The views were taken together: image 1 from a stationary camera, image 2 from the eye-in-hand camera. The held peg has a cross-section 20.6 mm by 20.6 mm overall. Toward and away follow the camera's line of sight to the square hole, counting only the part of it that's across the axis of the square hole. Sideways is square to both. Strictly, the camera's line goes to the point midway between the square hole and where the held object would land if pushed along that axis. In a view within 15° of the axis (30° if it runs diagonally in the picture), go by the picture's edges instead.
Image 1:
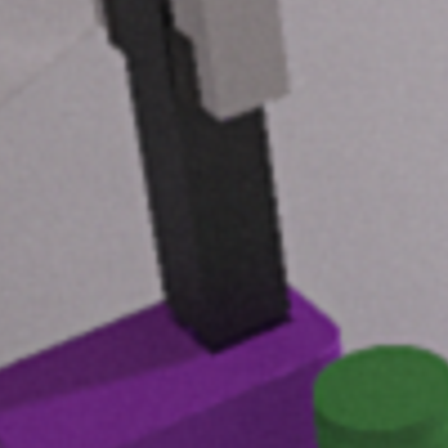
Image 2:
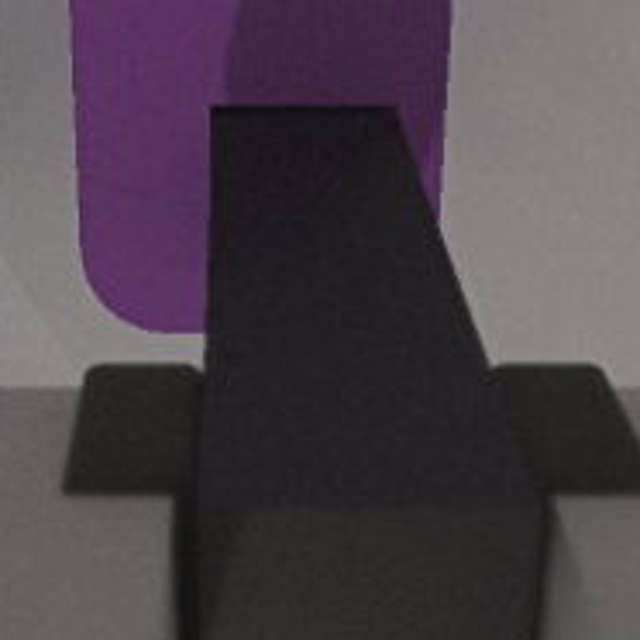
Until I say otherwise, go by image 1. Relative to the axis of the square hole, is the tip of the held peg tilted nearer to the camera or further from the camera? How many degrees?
0 deg

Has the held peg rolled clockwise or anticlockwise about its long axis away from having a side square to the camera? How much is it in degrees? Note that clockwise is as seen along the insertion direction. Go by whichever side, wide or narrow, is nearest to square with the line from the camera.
26 deg anticlockwise

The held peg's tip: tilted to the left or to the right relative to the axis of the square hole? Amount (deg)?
0 deg

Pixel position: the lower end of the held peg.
[228, 307]

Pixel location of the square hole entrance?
[229, 317]

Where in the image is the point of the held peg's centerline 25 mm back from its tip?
[214, 218]

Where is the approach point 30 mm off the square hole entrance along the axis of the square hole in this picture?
[214, 211]

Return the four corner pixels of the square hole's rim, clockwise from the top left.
[164, 314], [246, 279], [295, 320], [212, 356]

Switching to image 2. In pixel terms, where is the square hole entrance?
[301, 196]

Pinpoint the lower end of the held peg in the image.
[303, 203]

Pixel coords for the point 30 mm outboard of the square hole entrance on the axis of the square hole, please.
[313, 289]

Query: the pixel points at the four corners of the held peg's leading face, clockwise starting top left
[213, 115], [397, 115], [389, 287], [213, 287]

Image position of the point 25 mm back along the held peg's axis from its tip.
[314, 282]

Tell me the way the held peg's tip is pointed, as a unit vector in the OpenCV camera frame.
[0.00, -0.44, 0.90]

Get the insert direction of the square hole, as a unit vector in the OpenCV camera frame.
[0.00, -0.44, 0.90]

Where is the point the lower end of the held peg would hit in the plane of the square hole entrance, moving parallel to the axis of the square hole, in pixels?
[302, 195]

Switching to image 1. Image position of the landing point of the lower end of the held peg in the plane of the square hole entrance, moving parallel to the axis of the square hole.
[229, 317]
